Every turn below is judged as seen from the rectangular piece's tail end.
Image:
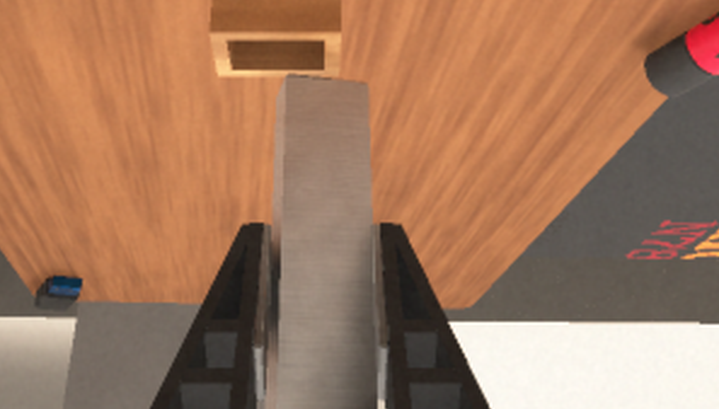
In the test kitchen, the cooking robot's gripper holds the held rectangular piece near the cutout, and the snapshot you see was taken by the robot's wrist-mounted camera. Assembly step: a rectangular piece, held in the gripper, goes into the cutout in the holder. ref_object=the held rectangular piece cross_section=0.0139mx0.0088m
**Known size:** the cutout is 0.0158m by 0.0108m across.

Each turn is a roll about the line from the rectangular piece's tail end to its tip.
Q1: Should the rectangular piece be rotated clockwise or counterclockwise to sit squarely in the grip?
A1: Counterclockwise

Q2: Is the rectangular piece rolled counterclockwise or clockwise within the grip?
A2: Clockwise
